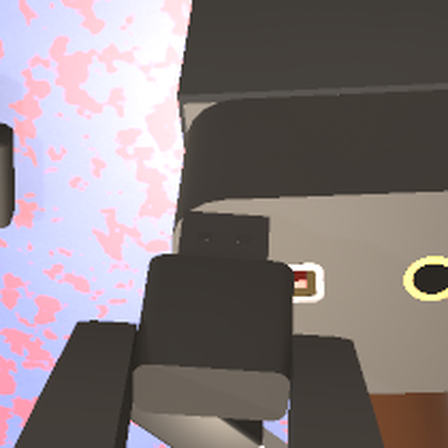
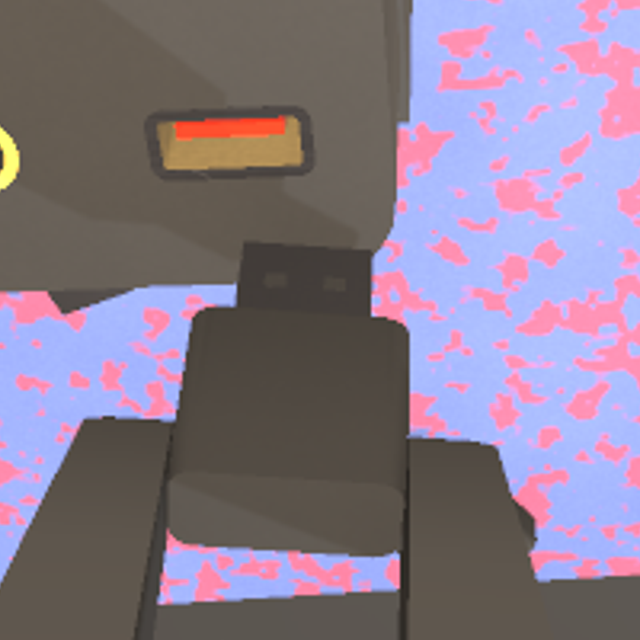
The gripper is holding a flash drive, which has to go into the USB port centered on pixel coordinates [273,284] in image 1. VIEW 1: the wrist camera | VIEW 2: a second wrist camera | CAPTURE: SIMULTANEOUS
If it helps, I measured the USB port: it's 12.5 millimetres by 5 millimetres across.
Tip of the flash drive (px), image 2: [307, 264]
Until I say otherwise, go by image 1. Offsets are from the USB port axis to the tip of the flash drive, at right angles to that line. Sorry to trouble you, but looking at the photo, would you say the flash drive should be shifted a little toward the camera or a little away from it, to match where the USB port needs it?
away
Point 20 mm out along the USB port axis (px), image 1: [270, 379]
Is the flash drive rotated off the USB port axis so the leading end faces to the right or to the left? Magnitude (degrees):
0 degrees
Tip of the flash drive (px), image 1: [226, 225]
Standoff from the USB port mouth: 1.6 mm
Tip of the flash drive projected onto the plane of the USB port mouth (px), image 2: [308, 253]
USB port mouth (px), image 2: [230, 143]
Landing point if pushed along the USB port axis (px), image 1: [226, 218]
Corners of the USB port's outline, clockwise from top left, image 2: [156, 122], [297, 116], [303, 164], [164, 170]
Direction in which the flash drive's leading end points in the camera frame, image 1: [0.03, -0.69, 0.72]
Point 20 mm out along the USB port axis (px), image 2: [208, 281]
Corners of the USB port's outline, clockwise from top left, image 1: [229, 272], [315, 269], [316, 295], [232, 298]
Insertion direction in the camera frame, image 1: [0.03, -0.69, 0.72]
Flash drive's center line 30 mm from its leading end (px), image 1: [212, 376]
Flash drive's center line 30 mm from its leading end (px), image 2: [287, 489]
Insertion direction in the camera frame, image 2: [0.03, -0.69, 0.72]
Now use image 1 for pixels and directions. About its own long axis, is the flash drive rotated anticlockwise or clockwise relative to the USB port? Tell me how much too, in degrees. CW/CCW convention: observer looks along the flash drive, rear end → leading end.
Clockwise, 8 degrees
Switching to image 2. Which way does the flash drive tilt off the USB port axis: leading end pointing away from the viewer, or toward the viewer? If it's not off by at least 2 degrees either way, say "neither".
neither
